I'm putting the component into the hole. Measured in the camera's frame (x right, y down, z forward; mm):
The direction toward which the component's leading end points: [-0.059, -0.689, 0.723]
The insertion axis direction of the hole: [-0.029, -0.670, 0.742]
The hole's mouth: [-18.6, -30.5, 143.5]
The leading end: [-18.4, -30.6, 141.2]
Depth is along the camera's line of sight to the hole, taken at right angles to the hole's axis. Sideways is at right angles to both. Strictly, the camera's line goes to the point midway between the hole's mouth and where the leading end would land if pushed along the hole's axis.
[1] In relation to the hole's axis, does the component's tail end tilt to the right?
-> yes
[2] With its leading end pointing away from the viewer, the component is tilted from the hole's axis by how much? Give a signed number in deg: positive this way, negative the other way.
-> -1.2
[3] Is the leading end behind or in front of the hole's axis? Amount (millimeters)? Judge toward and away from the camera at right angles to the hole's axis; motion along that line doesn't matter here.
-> 2 mm in front
